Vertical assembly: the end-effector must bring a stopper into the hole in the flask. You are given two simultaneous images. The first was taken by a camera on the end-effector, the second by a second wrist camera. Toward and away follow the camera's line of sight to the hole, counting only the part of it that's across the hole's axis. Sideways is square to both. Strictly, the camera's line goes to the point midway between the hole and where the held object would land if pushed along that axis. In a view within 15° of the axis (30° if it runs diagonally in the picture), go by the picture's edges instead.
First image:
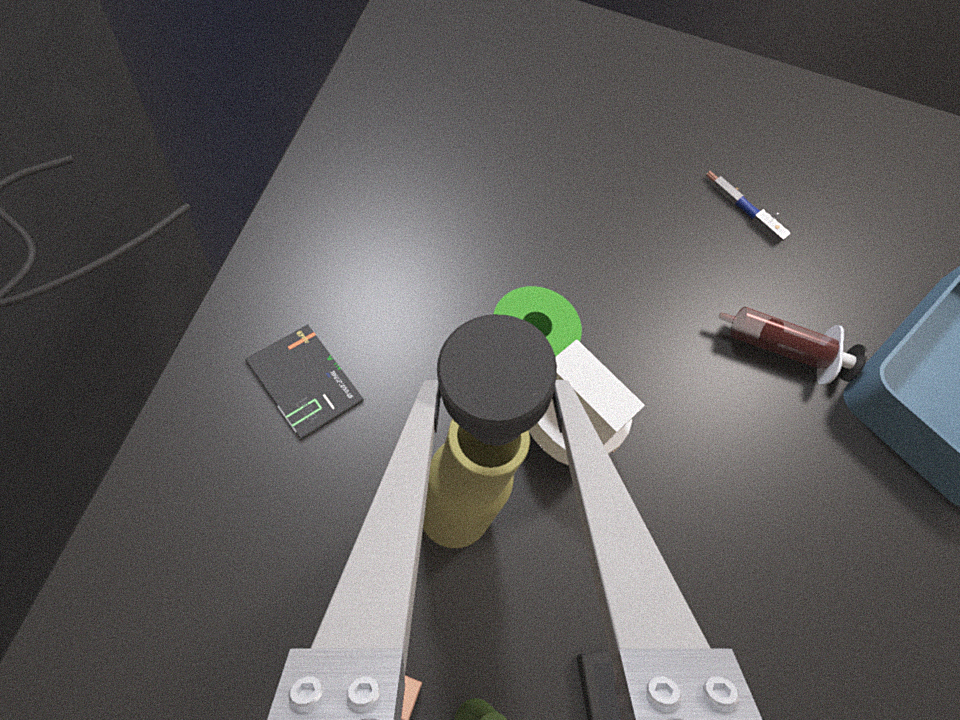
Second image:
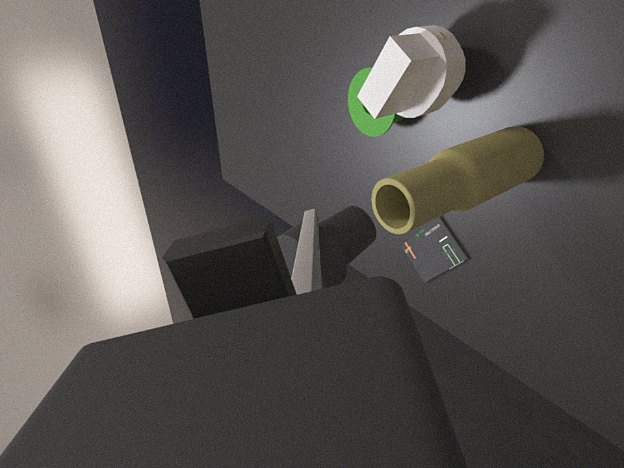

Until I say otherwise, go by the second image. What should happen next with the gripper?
Tilt the stopper's back end 9.6° toward the top of the picture, pivoting on its tip. Shift the stopper 2.0 mm toward the top of the picture. Then guide it straight in.
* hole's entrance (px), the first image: [489, 436]
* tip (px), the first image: [496, 414]
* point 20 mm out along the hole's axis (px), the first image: [498, 415]
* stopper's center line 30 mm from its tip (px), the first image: [496, 380]
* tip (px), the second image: [359, 225]
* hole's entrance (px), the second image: [391, 207]
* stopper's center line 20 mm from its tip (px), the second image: [329, 246]
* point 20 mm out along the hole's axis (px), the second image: [363, 219]
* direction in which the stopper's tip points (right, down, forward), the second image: [0.72, -0.48, 0.50]
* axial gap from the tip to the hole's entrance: 24.1 mm
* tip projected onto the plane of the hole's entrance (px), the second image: [394, 210]
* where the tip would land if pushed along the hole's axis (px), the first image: [485, 439]

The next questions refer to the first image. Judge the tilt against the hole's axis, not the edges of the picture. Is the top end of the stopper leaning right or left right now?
Left

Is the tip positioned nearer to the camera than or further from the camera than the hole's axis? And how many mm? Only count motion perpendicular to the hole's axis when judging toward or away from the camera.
nearer, 1.8 mm
